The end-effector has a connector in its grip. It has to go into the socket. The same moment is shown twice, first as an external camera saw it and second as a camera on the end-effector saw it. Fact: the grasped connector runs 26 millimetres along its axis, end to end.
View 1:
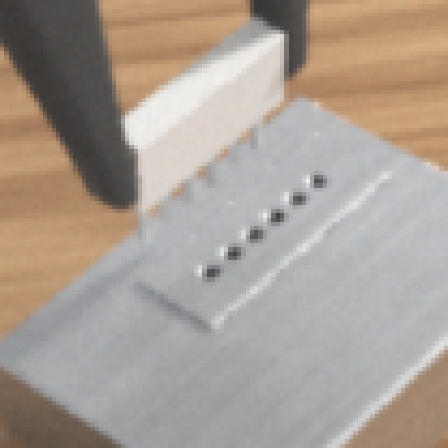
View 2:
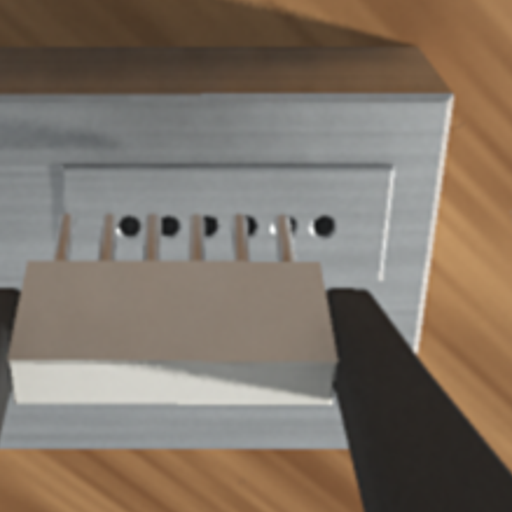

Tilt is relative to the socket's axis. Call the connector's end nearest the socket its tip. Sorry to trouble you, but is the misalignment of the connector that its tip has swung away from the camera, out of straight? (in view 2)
No
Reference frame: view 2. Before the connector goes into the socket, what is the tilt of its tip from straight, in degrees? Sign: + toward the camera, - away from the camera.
+10°
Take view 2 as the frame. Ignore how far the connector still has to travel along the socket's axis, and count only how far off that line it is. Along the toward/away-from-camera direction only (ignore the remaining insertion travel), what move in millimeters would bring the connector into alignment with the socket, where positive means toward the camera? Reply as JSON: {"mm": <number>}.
{"mm": -6}
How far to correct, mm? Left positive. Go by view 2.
-6 mm
